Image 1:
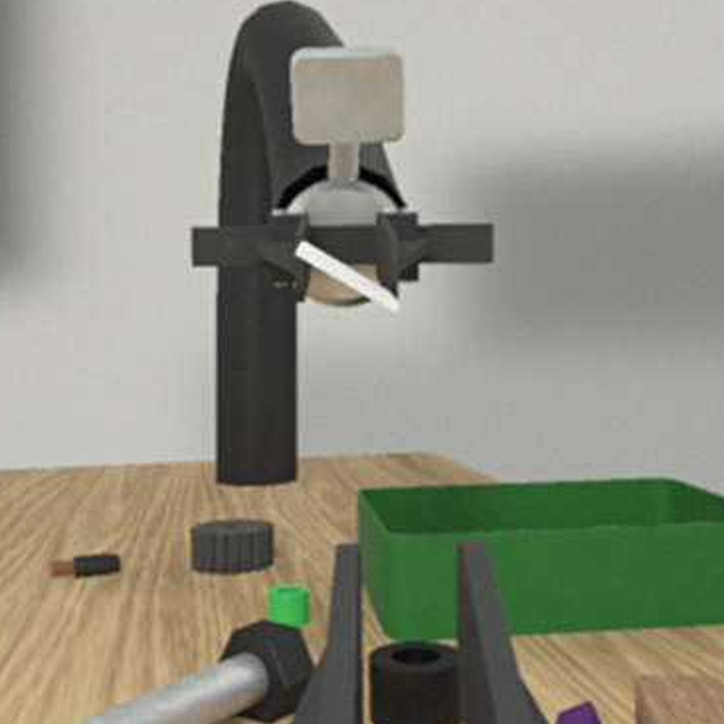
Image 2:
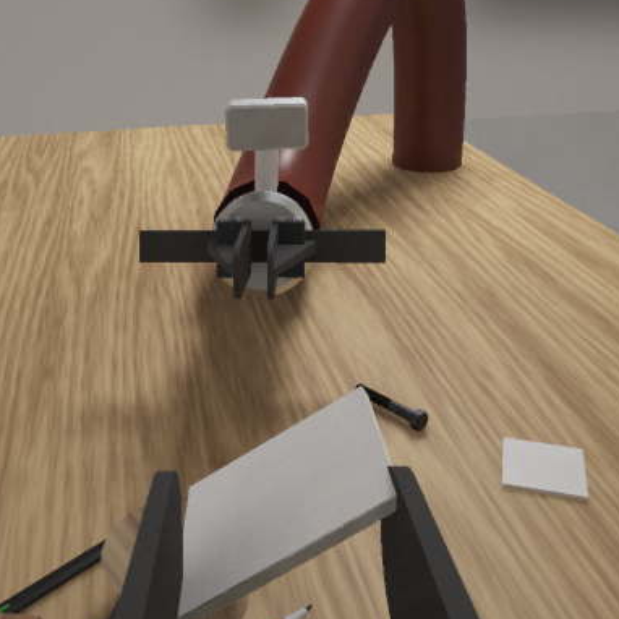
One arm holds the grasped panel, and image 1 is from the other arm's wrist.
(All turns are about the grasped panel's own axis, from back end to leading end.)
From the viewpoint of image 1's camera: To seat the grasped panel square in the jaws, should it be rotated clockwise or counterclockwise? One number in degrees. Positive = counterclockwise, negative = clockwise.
+31
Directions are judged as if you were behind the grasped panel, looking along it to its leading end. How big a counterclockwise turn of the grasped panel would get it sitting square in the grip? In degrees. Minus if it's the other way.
-31
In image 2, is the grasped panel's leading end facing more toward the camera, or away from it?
Away
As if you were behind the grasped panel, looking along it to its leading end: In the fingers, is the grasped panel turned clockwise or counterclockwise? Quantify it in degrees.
Counterclockwise, 31 degrees
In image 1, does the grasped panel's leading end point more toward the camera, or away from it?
Toward
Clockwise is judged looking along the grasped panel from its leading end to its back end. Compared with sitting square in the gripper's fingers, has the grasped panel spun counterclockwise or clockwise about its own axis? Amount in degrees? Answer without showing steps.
Clockwise, 31 degrees
